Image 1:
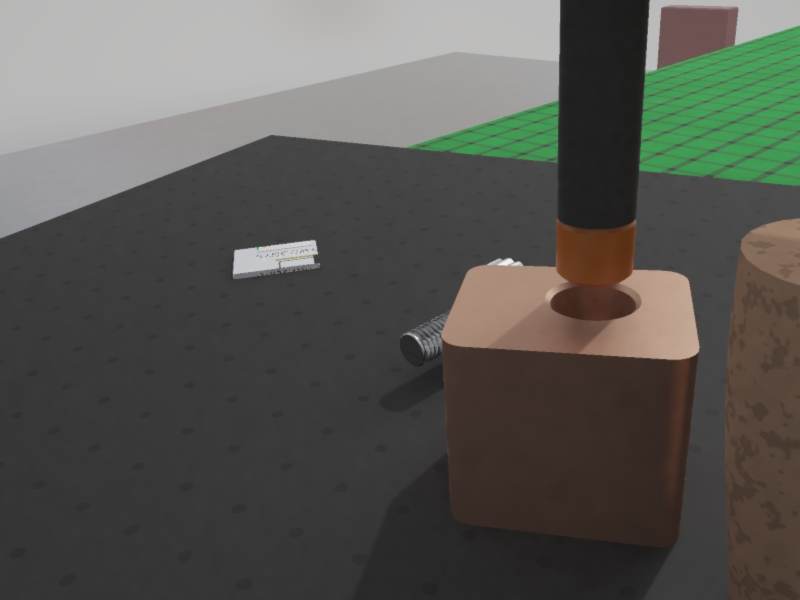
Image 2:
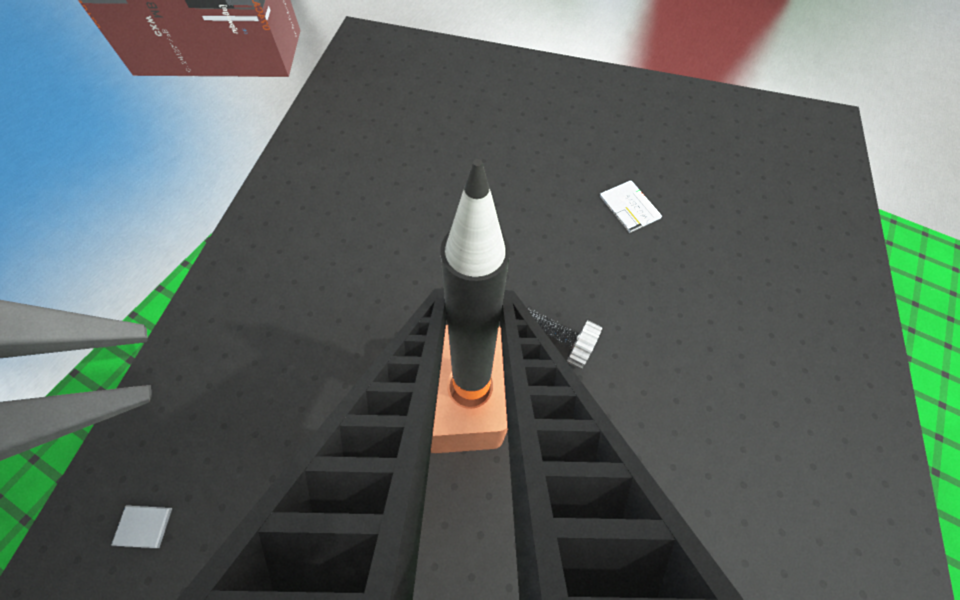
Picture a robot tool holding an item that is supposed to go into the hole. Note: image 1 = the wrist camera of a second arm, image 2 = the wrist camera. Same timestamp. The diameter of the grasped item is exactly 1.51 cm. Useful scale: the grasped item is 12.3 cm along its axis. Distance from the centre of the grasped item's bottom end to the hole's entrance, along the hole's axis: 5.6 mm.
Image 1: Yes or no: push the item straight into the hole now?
Yes. It's lined up and straight, so slide it straight in.
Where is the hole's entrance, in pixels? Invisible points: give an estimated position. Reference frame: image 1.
[592, 299]
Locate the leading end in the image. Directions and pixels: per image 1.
[593, 273]
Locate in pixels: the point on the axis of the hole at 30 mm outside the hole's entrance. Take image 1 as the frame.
[598, 155]
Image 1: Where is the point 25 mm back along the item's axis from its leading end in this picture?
[598, 152]
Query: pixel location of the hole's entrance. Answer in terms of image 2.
[470, 385]
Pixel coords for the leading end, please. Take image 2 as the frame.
[471, 381]
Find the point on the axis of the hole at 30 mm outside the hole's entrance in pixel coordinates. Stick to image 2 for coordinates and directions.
[470, 361]
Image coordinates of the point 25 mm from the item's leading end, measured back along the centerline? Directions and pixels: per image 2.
[472, 360]
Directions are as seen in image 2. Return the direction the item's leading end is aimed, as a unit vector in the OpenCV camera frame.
[-0.02, 0.45, 0.89]
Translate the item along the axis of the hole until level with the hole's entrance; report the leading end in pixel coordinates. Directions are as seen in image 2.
[471, 385]
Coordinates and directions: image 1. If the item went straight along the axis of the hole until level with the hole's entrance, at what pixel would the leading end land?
[592, 297]
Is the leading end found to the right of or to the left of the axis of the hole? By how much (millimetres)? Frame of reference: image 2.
0.6 mm right
